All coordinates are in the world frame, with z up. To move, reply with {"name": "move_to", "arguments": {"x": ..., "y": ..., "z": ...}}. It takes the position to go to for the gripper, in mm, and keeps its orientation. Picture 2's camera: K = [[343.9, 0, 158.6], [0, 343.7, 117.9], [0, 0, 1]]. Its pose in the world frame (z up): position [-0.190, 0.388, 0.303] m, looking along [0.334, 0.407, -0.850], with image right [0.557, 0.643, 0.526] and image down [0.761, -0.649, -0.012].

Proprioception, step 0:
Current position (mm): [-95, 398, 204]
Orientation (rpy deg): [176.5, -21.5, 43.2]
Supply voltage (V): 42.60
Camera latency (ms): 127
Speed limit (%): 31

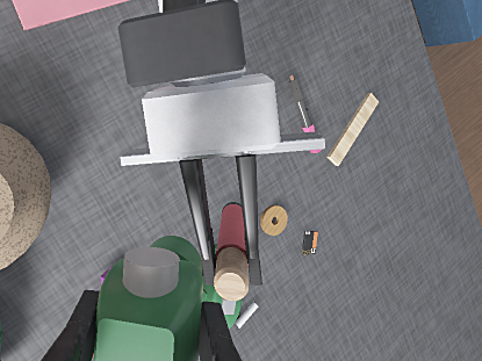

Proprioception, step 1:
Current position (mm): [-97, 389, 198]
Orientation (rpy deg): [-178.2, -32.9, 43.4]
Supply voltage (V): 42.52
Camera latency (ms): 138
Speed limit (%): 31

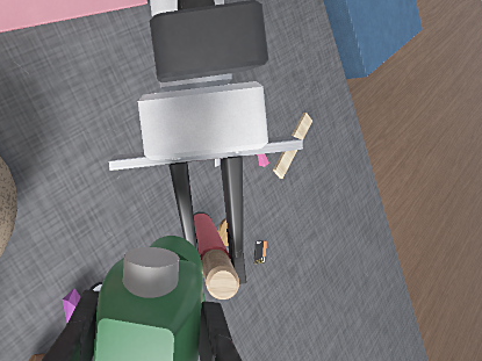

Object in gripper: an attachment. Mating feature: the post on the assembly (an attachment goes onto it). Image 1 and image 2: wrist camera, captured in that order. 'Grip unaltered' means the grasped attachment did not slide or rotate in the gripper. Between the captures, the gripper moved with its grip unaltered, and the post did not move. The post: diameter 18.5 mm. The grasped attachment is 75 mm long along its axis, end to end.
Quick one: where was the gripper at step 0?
[-95, 398, 204]
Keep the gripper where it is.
{"name": "move_to", "arguments": {"x": -97, "y": 389, "z": 198}}
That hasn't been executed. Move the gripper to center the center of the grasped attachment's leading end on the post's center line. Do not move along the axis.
{"name": "move_to", "arguments": {"x": -69, "y": 395, "z": 214}}
